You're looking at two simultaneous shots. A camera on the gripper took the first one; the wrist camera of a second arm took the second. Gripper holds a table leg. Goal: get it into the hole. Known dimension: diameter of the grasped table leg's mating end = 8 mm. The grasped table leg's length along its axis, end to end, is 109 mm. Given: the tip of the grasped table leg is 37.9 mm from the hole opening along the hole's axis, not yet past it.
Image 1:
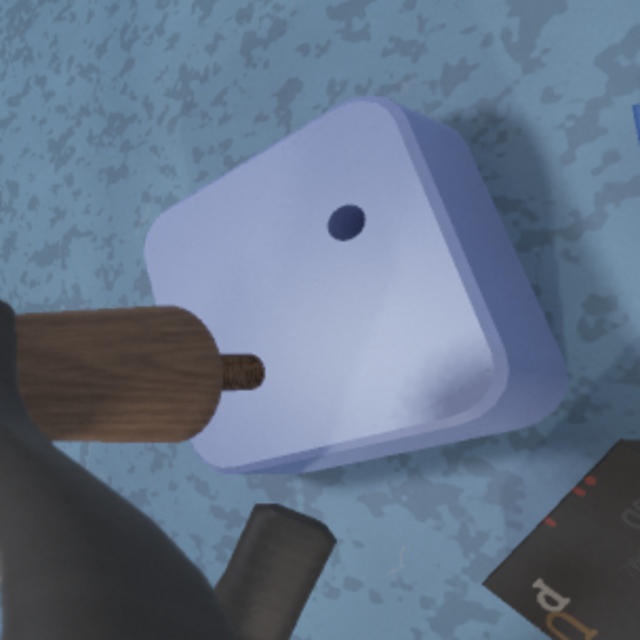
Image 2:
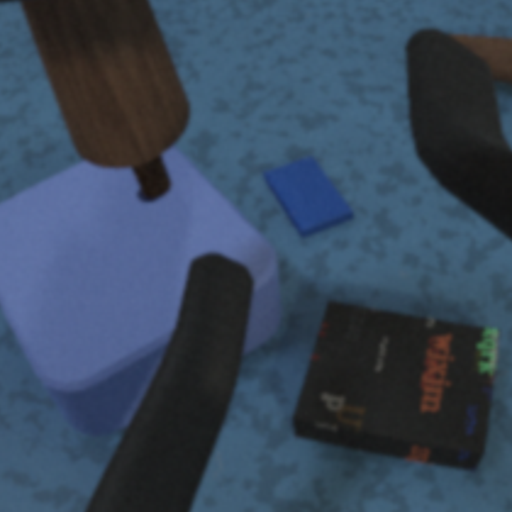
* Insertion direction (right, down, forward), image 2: [0.07, 0.73, 0.68]
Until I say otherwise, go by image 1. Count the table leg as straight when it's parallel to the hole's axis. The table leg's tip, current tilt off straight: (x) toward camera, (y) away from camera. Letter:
x
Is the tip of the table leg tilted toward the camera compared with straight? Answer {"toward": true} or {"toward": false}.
{"toward": true}
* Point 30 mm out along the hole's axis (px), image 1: (269, 201)
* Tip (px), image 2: (156, 187)
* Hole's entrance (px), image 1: (346, 222)
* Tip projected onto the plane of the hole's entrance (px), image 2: (180, 281)
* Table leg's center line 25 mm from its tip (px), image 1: (159, 373)
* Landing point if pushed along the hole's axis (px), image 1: (352, 382)
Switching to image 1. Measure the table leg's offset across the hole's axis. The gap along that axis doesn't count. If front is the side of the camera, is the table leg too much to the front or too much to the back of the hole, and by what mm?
Too much to the front, 12.3 mm.
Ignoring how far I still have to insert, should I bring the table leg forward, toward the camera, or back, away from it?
I should bring it back.
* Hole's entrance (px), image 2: (150, 192)
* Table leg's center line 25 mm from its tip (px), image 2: (128, 115)
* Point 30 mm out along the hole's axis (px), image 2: (132, 120)
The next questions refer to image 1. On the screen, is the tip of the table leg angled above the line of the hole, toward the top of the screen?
Yes
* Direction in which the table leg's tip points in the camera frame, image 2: [0.14, 0.65, 0.75]
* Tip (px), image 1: (250, 371)
